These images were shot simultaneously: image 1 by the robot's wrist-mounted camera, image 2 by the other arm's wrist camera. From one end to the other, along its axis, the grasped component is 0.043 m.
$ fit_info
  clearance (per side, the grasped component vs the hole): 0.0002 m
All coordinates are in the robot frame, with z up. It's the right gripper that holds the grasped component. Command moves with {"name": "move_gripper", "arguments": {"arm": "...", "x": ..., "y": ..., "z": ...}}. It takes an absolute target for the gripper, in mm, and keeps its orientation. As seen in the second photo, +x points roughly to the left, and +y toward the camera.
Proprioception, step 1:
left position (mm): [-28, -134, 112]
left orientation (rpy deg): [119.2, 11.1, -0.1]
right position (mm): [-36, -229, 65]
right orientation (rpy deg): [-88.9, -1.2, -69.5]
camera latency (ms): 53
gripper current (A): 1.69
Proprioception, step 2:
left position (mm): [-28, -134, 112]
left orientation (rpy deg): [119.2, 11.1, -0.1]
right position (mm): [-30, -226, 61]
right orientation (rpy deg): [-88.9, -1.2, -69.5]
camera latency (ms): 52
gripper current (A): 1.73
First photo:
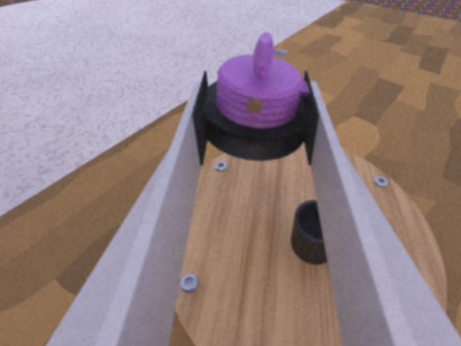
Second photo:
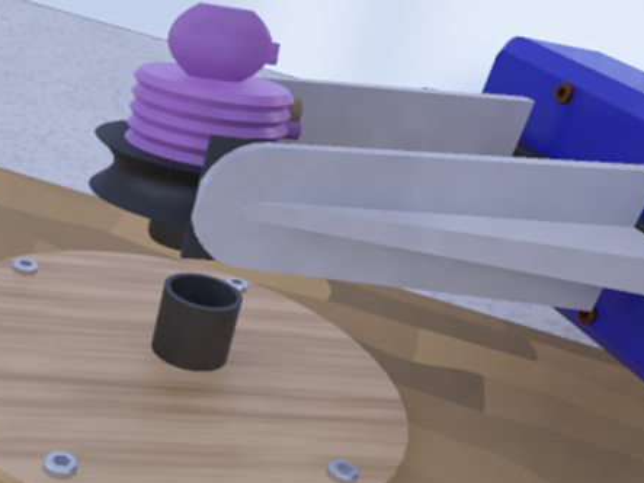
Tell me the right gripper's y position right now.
-226
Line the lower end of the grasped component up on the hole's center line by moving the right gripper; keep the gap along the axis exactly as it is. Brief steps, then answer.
Now at [-30, -226, 61]
Move by [-8, -32, 0]
x: -30 - 8 = -38
y: -226 - 32 = -258
z: 61 + 0 = 61
Final answer: {"name": "move_gripper", "arguments": {"arm": "right", "x": -38, "y": -258, "z": 61}}
